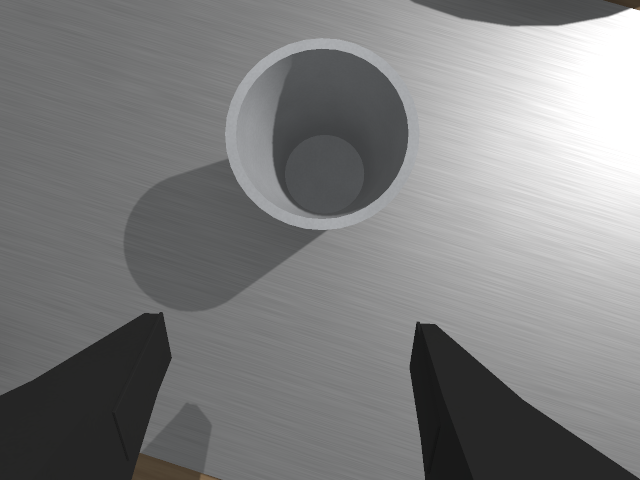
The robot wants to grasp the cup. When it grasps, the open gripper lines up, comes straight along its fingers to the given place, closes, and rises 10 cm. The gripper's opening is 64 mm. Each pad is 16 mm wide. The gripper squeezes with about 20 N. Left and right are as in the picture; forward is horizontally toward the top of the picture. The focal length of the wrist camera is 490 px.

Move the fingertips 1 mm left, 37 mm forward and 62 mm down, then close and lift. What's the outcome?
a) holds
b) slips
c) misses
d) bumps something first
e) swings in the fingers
b
